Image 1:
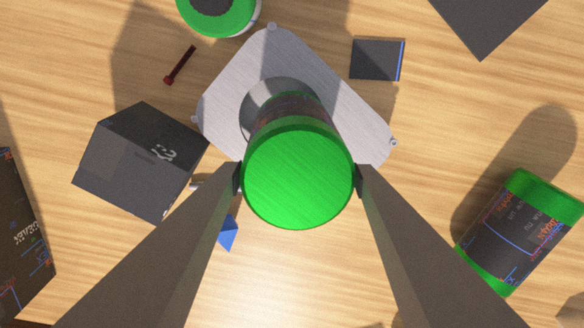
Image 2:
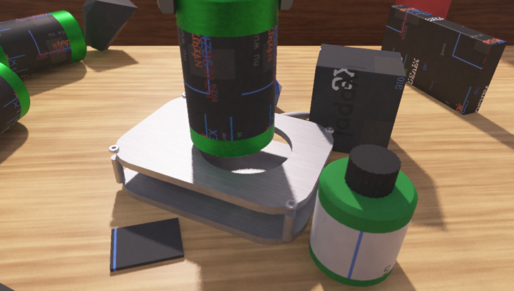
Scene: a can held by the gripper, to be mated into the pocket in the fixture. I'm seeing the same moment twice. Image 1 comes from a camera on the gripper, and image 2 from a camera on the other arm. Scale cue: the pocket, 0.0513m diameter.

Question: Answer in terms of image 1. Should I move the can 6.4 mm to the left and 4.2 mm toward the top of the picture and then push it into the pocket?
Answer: No. Tilt the can's rear end 2° to the left, pivoting on its leading end. Then make that move, and push it straight in.

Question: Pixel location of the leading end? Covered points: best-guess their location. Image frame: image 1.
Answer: (292,128)

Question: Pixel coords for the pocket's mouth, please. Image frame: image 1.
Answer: (281,120)

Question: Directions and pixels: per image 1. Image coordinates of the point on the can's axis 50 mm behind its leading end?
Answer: (295,157)

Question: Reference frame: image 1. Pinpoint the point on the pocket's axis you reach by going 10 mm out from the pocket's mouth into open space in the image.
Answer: (280,124)

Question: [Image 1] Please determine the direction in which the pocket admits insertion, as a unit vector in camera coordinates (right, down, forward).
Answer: [0.01, -0.36, 0.93]

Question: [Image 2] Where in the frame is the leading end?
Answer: (232,135)

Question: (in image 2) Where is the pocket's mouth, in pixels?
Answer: (245,144)

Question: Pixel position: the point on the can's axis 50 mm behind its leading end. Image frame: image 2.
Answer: (228,46)

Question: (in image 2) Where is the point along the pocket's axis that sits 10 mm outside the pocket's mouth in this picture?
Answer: (246,128)

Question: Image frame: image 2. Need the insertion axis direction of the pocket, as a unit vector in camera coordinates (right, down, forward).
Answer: [-0.04, 0.83, 0.56]

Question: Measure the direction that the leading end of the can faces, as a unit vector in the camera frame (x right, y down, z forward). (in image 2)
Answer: [-0.01, 0.82, 0.57]

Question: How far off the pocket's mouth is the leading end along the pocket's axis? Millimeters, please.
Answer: 4.4 mm

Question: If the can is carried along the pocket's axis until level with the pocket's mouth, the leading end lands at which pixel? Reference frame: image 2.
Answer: (232,141)

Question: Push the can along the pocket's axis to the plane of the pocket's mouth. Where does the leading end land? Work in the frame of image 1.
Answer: (292,126)

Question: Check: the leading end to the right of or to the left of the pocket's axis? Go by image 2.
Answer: Left

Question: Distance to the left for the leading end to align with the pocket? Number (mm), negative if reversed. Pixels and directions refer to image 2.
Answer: -7.3
